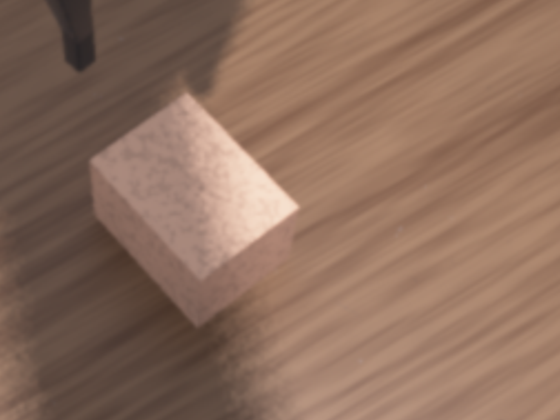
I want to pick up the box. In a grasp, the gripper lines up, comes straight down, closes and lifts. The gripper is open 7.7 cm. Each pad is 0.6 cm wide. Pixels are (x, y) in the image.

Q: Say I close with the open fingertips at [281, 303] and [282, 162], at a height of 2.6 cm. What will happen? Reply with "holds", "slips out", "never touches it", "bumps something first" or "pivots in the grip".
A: slips out
